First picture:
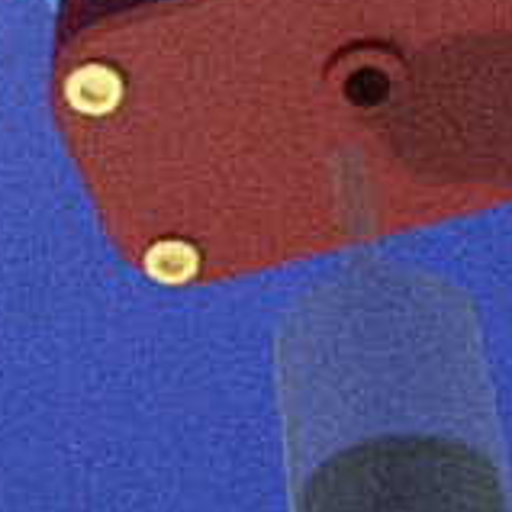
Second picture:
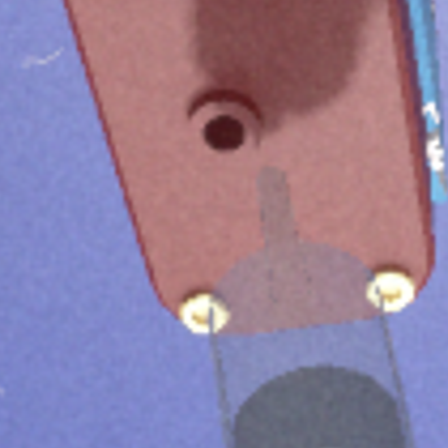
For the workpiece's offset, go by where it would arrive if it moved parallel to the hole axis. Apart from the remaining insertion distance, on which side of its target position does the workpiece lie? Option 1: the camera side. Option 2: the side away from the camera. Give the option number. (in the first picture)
2
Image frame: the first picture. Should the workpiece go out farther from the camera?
No
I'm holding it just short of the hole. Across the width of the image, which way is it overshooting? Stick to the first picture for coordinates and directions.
To the left.
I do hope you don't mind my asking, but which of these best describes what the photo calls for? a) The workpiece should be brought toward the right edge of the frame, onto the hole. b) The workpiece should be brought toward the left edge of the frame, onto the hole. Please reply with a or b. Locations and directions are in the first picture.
a
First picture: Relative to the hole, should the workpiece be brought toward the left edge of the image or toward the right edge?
It should be brought toward the right edge.
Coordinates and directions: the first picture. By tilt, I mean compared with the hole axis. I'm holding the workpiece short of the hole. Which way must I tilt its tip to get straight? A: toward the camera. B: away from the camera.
B
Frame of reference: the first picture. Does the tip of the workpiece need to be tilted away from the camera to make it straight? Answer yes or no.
yes
